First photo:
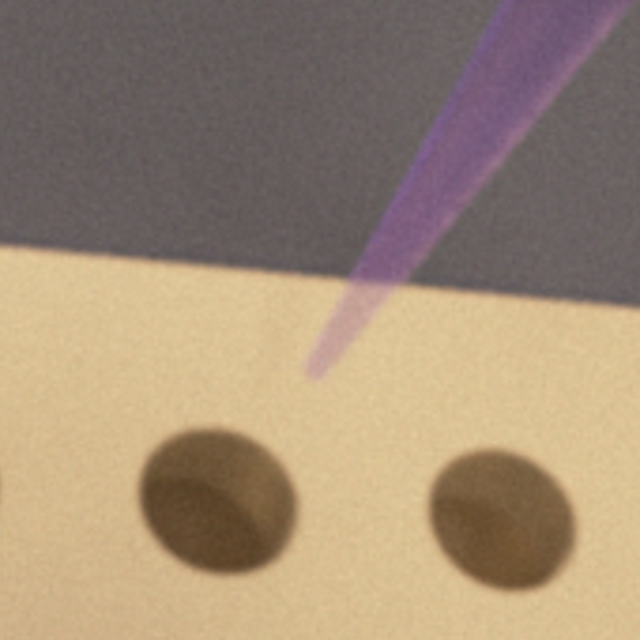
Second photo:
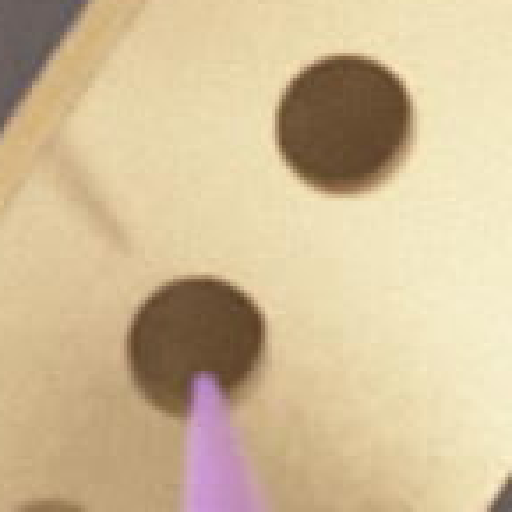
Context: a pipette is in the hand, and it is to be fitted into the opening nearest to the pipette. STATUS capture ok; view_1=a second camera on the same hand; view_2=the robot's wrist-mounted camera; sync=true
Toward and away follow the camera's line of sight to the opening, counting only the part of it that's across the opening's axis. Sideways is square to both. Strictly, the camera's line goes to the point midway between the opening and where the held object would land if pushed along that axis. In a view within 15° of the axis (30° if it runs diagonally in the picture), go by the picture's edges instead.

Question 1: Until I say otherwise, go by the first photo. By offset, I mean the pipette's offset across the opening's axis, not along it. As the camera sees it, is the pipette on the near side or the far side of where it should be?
the far side
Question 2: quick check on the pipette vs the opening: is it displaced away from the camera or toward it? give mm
away from the camera, 0.7 mm
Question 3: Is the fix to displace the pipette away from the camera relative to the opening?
No
